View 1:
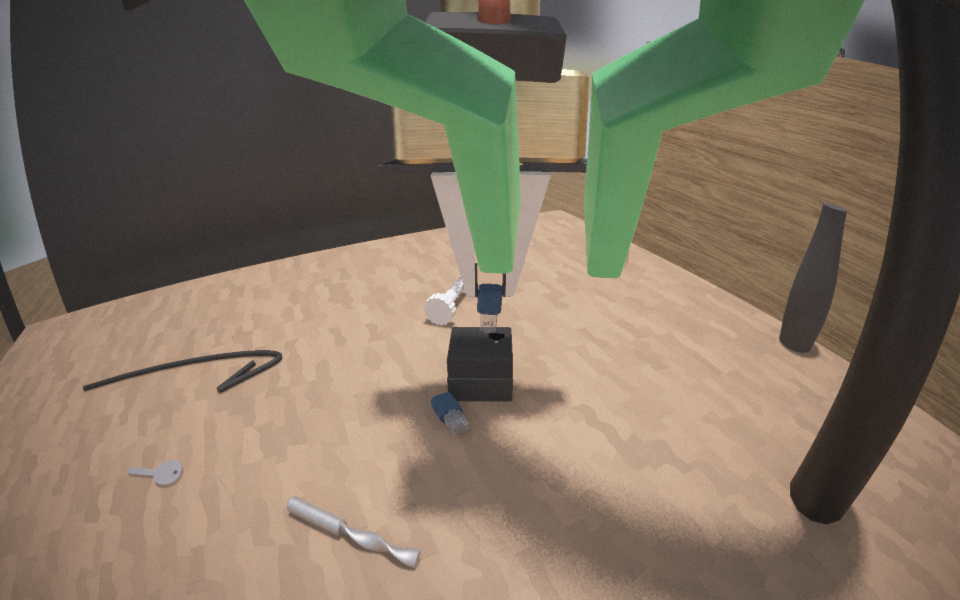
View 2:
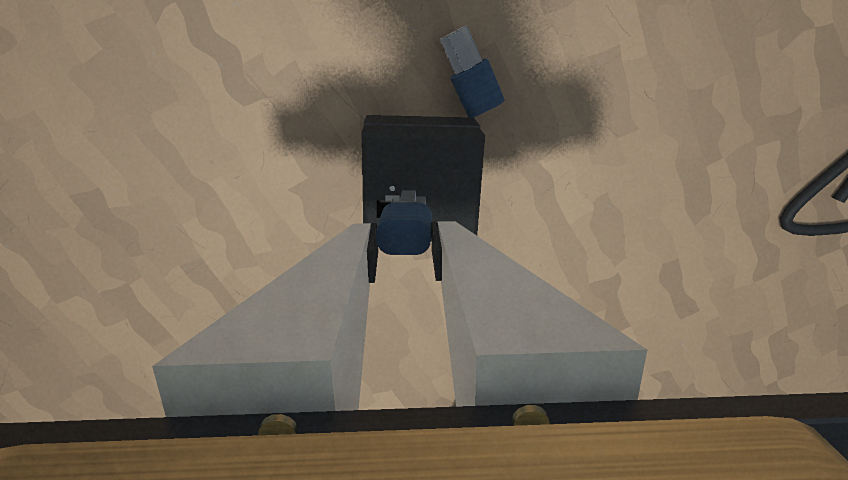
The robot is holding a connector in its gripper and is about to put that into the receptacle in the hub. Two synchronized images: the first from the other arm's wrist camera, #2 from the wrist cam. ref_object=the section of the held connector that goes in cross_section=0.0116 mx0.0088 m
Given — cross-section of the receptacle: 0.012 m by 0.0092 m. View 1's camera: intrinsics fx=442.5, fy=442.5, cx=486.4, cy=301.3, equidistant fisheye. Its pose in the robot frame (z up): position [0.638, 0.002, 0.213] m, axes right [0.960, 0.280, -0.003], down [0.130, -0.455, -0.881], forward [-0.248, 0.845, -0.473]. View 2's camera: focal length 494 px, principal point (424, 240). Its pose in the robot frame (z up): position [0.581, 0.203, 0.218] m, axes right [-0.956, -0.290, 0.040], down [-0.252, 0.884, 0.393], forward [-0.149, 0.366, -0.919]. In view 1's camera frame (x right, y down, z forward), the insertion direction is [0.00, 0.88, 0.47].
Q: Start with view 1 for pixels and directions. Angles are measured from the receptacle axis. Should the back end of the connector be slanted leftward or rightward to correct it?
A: It should be slanted leftward.
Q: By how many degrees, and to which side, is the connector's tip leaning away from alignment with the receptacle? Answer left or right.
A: 3.8 degrees, left
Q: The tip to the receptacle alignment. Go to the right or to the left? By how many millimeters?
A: 6.4 mm right
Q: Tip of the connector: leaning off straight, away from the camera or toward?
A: Away
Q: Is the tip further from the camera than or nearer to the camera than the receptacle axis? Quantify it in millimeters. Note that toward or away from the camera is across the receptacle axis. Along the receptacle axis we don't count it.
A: 5.0 mm nearer
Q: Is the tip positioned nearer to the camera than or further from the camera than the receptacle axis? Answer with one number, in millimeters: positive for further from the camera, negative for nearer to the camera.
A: -5.0
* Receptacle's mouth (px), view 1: (496, 335)
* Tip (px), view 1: (487, 328)
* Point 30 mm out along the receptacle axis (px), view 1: (496, 299)
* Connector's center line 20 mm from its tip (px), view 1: (489, 304)
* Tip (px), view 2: (409, 205)
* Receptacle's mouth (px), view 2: (392, 209)
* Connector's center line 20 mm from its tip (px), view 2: (406, 223)
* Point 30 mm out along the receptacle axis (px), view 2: (390, 240)
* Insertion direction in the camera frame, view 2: [-0.04, -0.39, 0.92]
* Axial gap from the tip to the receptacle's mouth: 9.1 mm
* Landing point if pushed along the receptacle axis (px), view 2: (409, 197)
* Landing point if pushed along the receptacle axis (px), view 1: (487, 339)
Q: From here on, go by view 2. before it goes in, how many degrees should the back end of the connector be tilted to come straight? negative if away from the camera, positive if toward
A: -1.8°
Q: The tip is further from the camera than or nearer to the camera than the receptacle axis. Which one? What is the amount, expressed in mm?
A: 5.1 mm nearer
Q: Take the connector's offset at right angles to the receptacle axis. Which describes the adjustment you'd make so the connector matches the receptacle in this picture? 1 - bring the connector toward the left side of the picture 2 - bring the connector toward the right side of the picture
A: 1
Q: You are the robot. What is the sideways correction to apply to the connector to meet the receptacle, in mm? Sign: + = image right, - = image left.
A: -6.4 mm
